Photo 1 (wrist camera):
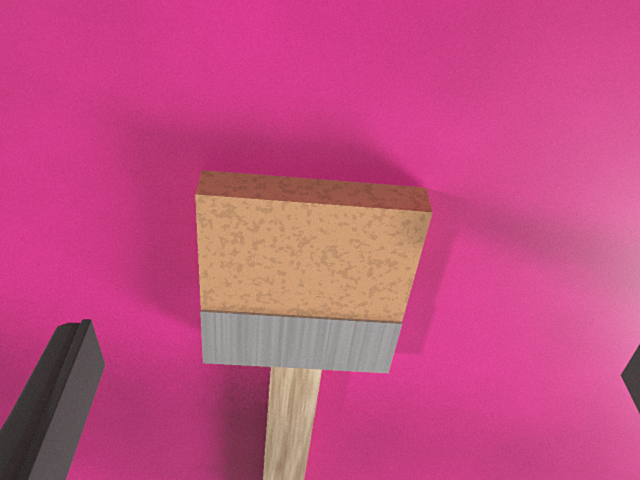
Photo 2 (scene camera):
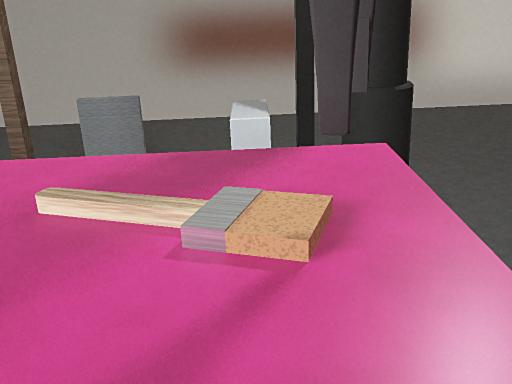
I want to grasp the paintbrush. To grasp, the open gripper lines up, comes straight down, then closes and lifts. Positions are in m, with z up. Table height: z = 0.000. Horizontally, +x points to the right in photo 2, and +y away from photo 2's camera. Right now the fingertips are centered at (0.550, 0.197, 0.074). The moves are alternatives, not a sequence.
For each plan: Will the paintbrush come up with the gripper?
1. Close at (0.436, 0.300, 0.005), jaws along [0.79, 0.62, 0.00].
No.
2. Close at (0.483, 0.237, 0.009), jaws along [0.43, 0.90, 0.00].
Yes.
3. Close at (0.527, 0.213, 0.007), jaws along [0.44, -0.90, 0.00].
No.
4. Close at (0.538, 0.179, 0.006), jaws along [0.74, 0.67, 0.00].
No.
